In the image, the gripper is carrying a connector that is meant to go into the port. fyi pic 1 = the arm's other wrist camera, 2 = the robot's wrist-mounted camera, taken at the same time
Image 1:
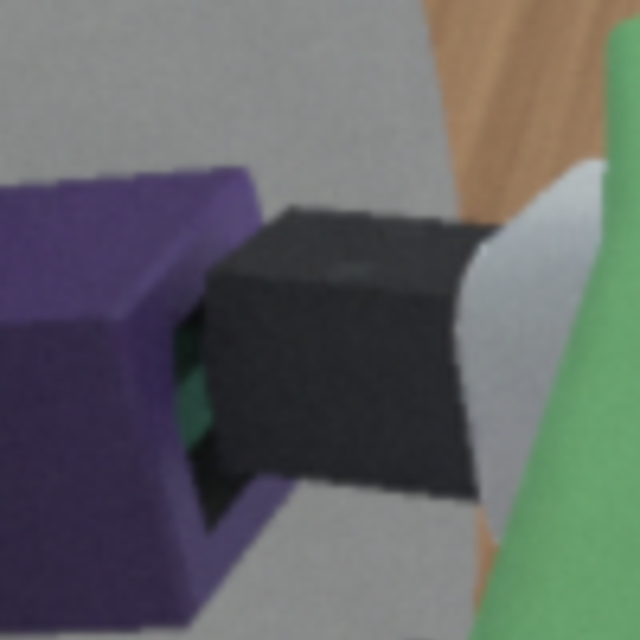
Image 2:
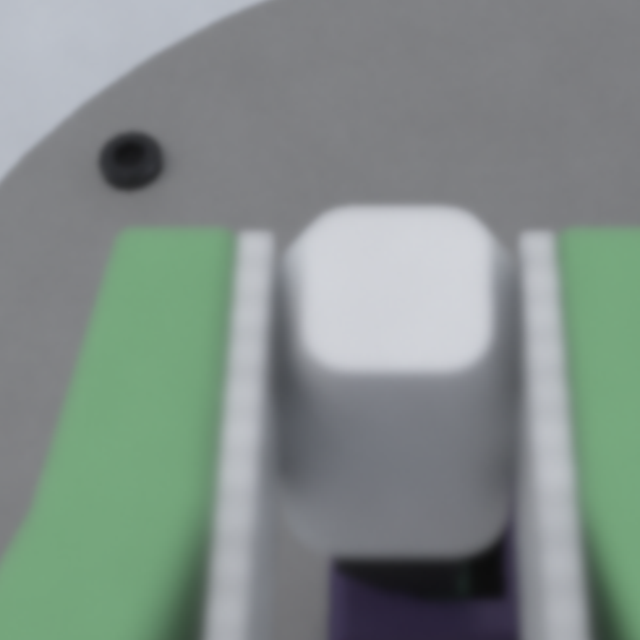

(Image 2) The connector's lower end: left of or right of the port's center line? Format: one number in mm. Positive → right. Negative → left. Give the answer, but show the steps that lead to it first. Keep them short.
Tip at (397, 528), port at (441, 539)
Gap along the axis ≈ 2.1 mm
Pushed straight in, it lands at (399, 545)
Its miss has a component of 42.4 px left
Scale that way ≈ 16.69 px/mm
Offset = 42.4 / 16.69 = 2.5 mm
Final answer: -2.5
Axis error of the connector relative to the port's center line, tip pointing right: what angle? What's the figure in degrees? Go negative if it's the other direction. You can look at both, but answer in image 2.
-3
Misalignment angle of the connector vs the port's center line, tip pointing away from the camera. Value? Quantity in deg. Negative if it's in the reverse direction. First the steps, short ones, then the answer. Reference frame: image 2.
Tip at (397, 528)
30 mm back along its center line: (397, 329)
If it were straight, that would be at (349, 236)
The difference has a component of 92.6 px closer to the camera
At about 16.54 px/mm, that's 92.6 / 16.54 = 5.6 mm
Its back end leans asin(5.6 / 30) = 11° that way, so its tip points farther from the camera
Final answer: 11
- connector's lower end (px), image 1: (259, 328)
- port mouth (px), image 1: (226, 390)
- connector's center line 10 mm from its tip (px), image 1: (496, 354)
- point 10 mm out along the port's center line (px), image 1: (476, 374)
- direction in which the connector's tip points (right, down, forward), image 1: [-0.87, -0.02, 0.49]
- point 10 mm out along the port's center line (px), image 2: (430, 453)
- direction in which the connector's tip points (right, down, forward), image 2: [0.00, 0.48, 0.88]
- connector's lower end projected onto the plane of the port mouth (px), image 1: (207, 332)
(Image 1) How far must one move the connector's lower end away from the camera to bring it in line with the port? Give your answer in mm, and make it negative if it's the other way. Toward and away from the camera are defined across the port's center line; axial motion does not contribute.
1.4
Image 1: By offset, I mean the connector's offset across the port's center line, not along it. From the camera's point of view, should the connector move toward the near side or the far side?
Toward the far side.
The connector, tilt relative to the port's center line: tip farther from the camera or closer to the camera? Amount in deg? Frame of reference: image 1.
7° farther
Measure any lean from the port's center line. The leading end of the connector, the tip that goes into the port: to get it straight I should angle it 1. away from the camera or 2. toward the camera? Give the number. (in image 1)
2
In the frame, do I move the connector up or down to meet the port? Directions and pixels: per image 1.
down
